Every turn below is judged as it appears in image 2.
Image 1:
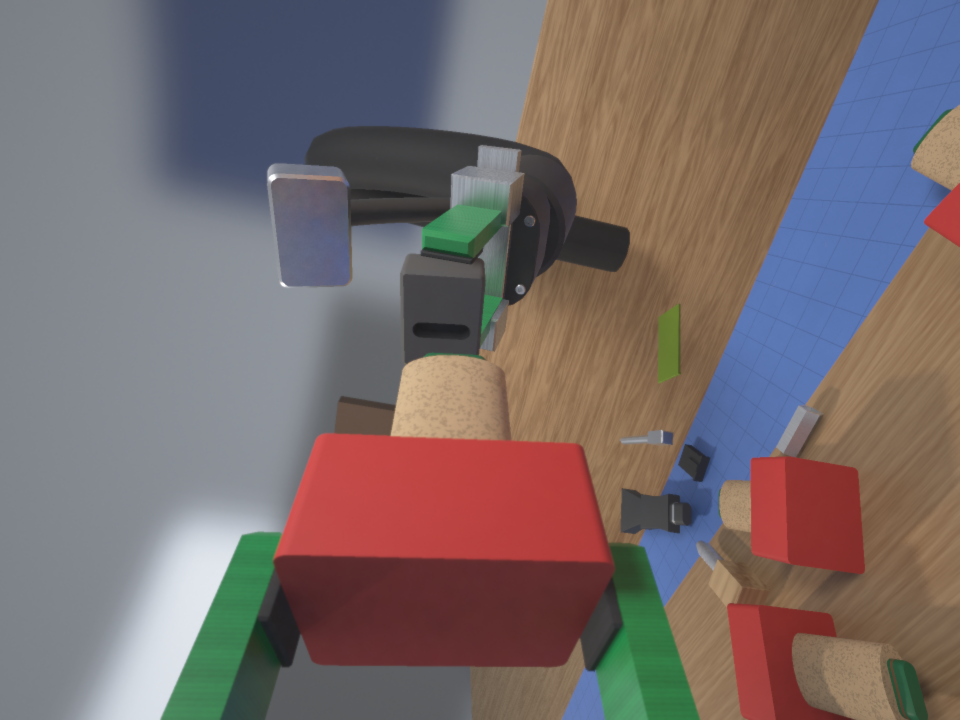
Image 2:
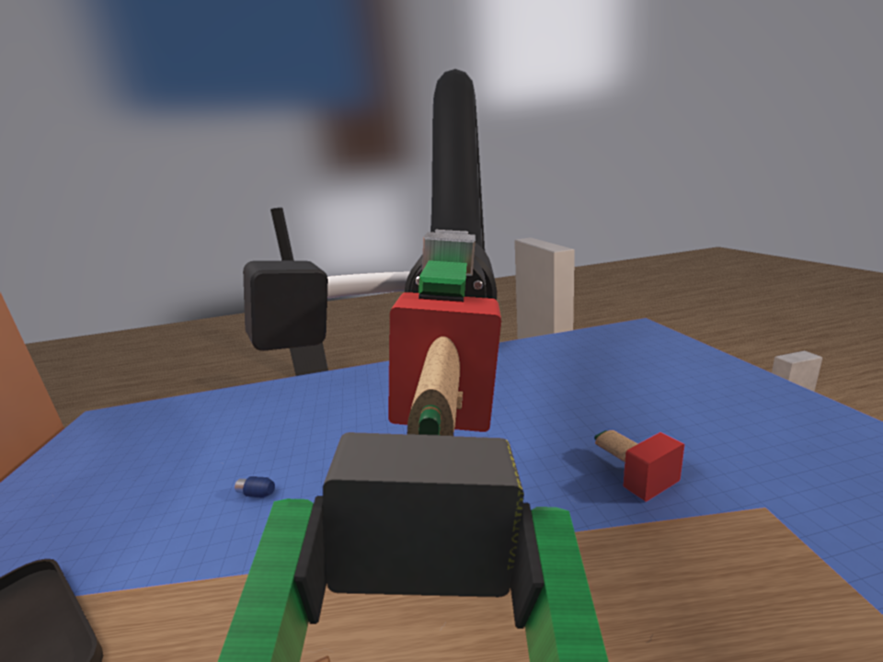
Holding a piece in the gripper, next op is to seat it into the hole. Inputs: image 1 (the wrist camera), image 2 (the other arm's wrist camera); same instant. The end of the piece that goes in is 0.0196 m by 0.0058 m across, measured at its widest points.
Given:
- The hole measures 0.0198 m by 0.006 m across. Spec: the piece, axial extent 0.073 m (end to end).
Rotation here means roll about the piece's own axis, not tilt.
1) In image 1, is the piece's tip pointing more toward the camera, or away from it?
away

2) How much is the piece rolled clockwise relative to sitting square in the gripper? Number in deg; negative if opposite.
0.0
